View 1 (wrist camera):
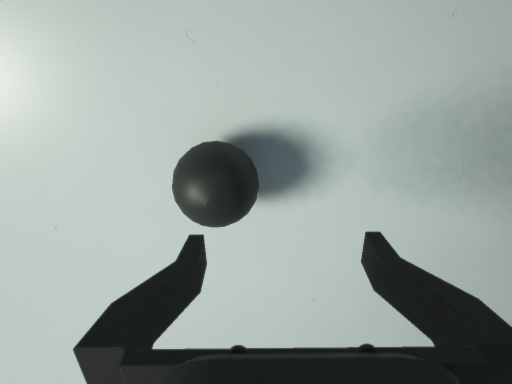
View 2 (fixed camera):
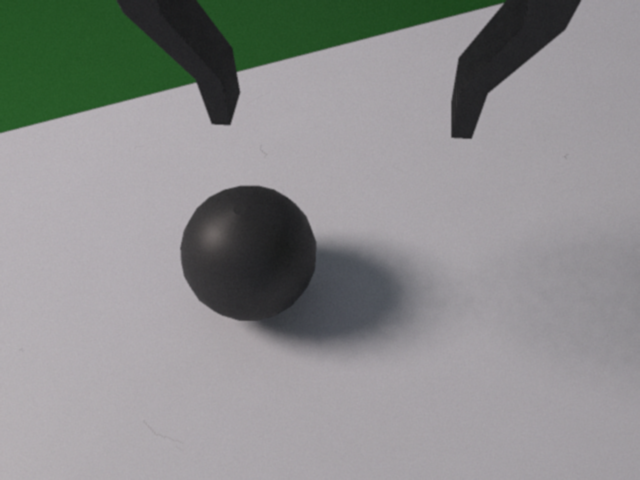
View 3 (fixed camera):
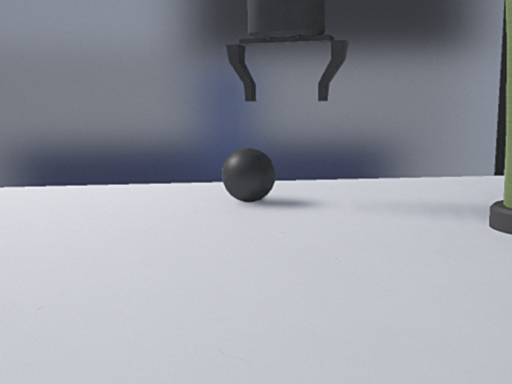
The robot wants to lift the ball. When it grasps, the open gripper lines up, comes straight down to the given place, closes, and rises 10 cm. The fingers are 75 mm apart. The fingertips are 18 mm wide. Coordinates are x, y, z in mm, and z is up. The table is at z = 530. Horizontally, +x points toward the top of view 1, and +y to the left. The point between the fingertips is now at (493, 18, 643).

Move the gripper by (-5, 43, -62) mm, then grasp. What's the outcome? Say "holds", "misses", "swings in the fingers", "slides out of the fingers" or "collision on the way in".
slides out of the fingers

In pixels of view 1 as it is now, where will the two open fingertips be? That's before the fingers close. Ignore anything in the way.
(155, 198) and (268, 196)

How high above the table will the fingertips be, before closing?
51 mm

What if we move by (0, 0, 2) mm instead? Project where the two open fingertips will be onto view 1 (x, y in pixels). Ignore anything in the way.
(204, 252) and (364, 250)

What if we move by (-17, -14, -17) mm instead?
(237, 257) and (375, 255)

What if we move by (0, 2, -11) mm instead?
(205, 237) and (353, 234)

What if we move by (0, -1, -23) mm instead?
(214, 223) and (352, 221)
